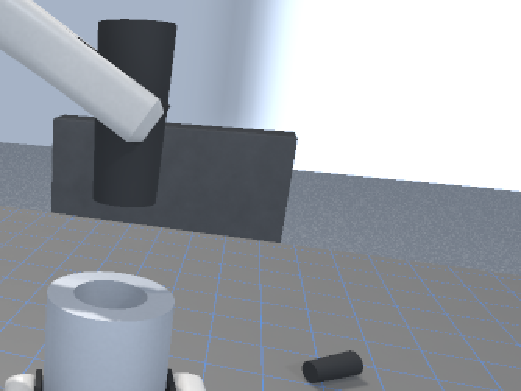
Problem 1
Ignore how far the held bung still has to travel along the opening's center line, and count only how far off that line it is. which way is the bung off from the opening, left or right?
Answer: right
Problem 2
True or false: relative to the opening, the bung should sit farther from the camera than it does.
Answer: False
